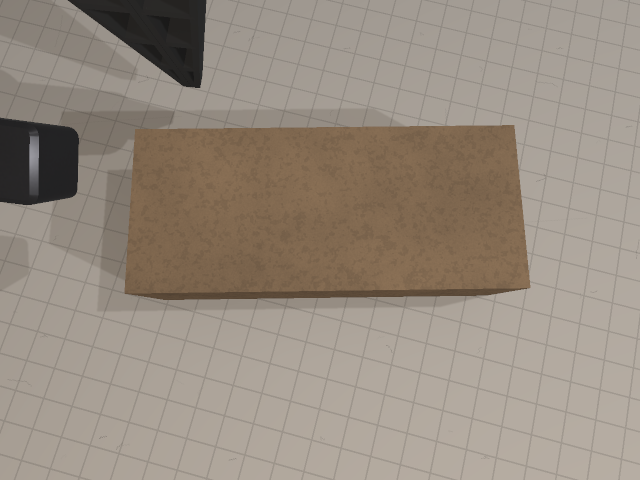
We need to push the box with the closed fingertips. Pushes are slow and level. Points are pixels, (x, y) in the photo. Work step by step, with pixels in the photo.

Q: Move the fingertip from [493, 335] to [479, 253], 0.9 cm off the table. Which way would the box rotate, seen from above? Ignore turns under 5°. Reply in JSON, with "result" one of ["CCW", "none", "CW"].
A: Center of mass: [325, 219]
Looking along the push, its line passes 8.7 cm right of the center of mass.
Pushing on the right turns it counterclockwise.
Answer: {"result": "CCW"}
